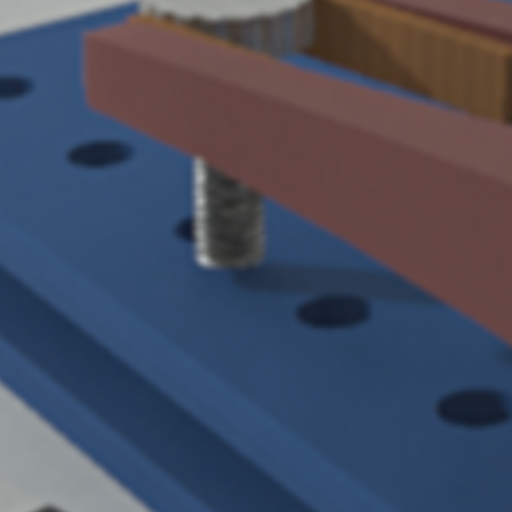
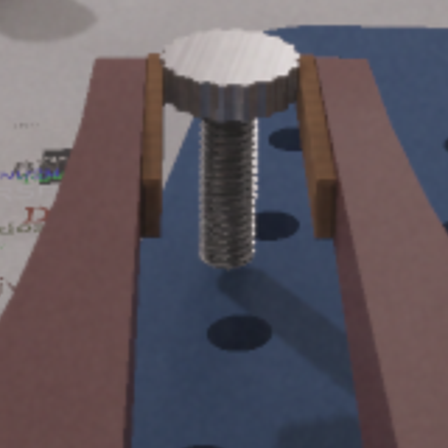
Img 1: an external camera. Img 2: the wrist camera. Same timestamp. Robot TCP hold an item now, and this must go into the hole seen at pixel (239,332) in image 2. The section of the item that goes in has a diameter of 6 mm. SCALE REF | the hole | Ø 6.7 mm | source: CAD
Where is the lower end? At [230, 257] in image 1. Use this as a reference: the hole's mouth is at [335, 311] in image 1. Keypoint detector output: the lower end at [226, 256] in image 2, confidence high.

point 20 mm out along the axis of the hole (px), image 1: [323, 87]
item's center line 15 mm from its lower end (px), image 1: [227, 91]
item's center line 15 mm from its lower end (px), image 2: [228, 131]
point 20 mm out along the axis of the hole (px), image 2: [229, 155]
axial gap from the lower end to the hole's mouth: 1.5 mm
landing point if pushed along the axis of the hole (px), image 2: [227, 269]
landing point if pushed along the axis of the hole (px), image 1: [231, 273]
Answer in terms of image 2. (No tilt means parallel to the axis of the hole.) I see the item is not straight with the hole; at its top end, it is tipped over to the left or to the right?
It is tipped to the right.
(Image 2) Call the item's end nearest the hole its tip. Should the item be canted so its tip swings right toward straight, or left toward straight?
Right
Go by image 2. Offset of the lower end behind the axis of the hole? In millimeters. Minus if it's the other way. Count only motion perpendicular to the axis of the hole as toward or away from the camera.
12.4
